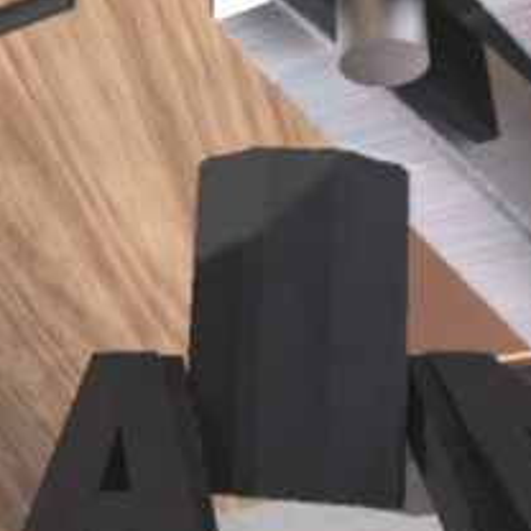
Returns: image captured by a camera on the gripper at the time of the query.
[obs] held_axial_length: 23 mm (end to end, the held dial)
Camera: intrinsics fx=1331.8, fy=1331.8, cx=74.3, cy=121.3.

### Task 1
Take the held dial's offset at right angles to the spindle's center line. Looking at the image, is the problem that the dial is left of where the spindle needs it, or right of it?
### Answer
It's left of it.

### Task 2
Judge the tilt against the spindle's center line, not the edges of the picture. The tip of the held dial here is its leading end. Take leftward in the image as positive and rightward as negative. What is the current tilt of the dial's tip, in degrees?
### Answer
-3.8°

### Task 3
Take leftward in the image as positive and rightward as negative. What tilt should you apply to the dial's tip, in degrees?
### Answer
3.8°

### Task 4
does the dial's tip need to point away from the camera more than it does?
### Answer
yes

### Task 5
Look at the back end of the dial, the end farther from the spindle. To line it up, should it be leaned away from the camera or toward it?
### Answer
Toward it

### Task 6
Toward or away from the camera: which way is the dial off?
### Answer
Away from the camera

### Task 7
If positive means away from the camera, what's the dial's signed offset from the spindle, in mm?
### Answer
+10.2 mm

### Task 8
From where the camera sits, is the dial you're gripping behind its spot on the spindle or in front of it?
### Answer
Behind
